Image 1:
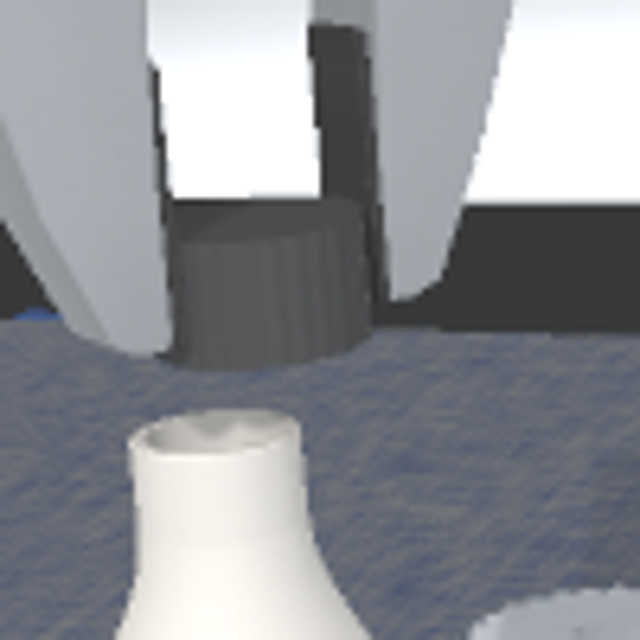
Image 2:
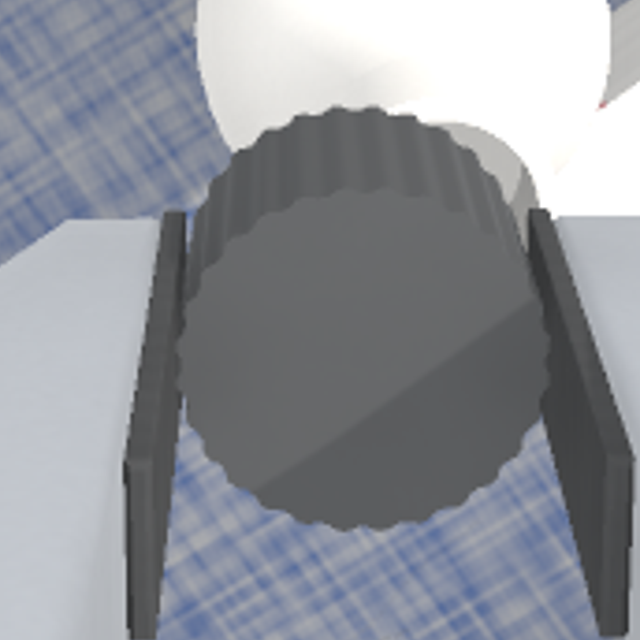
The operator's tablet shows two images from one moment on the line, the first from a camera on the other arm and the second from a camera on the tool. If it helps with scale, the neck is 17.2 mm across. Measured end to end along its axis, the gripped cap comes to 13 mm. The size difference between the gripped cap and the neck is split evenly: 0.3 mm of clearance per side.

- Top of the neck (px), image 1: x=214, y=431
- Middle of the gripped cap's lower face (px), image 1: x=263, y=342
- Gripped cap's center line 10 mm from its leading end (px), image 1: x=254, y=245
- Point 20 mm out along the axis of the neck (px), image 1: x=193, y=237
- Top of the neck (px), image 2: x=440, y=214
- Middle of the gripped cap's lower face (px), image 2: x=354, y=263
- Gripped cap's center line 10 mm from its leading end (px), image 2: x=361, y=339
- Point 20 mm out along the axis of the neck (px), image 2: x=470, y=361
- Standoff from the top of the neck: 8.1 mm
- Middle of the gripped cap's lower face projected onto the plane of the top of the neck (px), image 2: x=349, y=210
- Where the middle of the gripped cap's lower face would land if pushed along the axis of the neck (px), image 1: x=271, y=418

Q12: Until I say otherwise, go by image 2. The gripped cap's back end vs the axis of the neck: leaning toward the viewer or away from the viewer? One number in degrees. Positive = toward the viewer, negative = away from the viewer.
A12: 0

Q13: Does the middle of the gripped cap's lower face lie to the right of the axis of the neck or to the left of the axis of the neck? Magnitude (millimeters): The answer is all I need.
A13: Left, 6.3 mm

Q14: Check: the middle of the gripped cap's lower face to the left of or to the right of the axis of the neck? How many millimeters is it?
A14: Left, 6.3 mm

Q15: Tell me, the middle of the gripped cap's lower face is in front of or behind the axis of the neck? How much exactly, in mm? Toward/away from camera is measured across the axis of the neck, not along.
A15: In front, 1.3 mm

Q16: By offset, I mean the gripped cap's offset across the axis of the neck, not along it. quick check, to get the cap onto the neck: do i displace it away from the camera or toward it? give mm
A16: away from the camera, 1.3 mm

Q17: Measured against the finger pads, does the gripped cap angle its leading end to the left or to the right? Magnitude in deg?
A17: 0°

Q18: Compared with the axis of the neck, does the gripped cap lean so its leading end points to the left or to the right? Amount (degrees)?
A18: 0°
